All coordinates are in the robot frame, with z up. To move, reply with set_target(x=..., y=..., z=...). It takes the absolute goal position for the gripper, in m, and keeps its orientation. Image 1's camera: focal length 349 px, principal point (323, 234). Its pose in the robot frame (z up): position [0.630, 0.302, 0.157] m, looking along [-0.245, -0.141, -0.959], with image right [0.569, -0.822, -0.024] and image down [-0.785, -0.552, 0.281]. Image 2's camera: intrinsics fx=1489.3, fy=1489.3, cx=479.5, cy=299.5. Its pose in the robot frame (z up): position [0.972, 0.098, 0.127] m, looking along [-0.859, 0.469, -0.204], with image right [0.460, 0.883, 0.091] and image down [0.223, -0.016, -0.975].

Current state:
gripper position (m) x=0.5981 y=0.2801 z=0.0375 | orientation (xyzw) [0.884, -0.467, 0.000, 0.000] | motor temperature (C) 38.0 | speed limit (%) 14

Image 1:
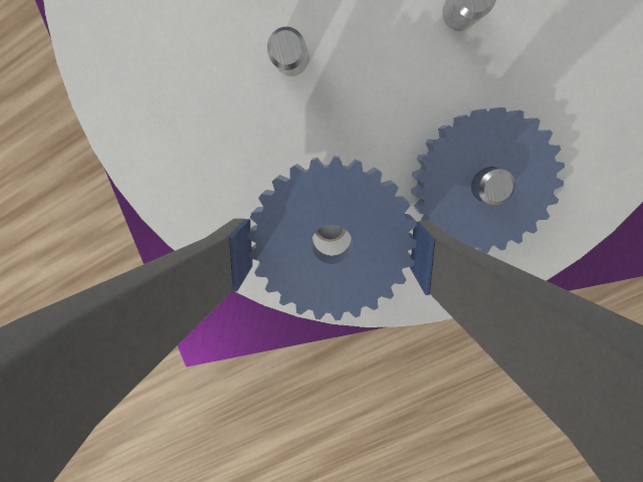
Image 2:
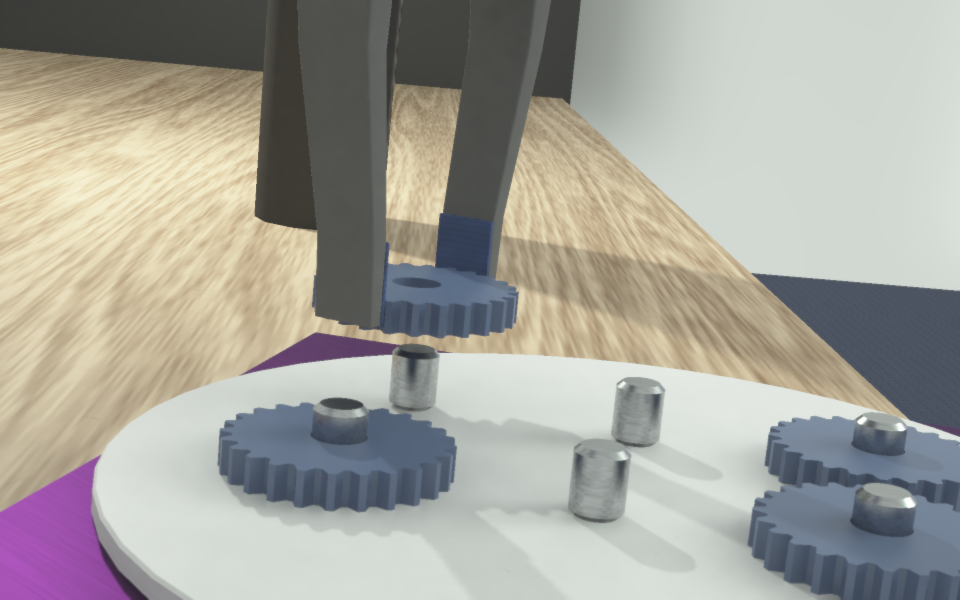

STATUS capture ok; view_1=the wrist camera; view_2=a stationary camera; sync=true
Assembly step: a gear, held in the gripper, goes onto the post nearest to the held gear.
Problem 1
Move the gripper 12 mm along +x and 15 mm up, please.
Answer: set_target(x=0.6101, y=0.2801, z=0.0525)
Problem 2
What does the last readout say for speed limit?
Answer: 14%
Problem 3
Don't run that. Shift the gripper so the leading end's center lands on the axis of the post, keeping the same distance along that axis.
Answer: set_target(x=0.5988, y=0.2815, z=0.0375)
